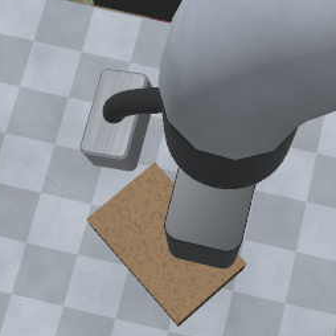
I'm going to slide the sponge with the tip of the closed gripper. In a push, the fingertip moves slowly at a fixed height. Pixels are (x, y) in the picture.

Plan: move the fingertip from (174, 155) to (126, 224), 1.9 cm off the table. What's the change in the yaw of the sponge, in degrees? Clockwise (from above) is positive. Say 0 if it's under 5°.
-38
